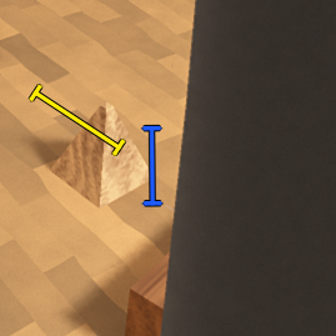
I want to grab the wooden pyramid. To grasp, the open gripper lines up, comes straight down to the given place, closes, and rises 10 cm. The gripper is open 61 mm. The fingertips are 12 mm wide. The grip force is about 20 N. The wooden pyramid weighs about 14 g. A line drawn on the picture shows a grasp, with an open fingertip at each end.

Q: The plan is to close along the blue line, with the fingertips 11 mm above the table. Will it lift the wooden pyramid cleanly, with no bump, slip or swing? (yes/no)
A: no
